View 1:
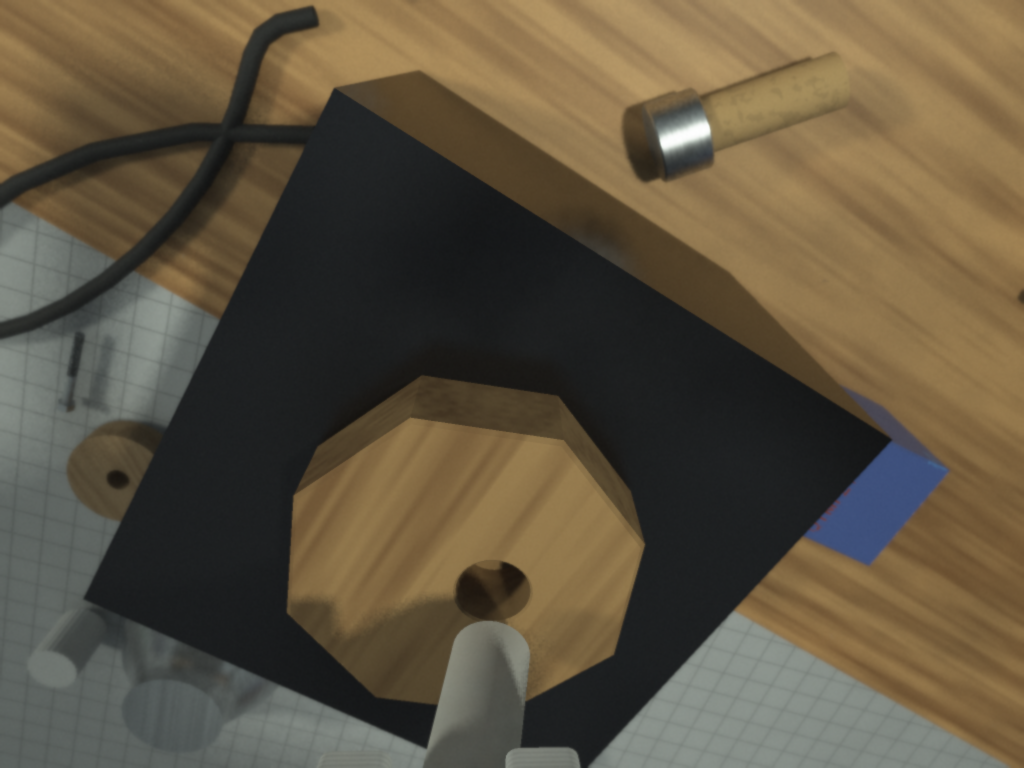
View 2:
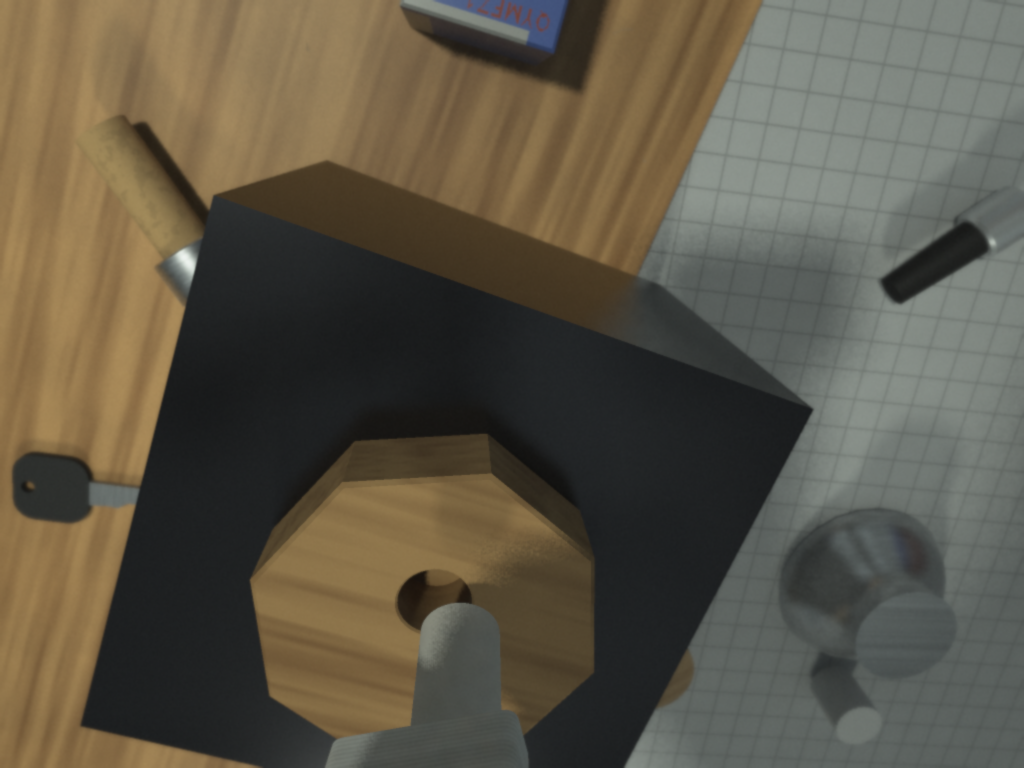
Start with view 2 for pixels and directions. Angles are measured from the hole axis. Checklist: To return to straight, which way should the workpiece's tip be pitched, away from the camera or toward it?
The tip should be pitched 6° away from the camera.
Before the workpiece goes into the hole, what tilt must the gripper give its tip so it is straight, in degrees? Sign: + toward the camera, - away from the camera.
-6°
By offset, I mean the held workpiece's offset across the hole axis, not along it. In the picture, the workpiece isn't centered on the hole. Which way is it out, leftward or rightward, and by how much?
Rightward, 4.1 mm
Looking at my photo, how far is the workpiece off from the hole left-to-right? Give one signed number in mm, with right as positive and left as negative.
+4.1 mm
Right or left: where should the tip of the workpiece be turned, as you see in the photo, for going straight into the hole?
left
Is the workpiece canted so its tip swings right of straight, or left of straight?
Right
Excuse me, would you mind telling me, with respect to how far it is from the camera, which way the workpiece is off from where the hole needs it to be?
Too near the camera
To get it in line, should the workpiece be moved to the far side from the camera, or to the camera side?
To the far side from the camera, 0.9 mm.
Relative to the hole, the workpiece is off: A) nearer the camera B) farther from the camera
A
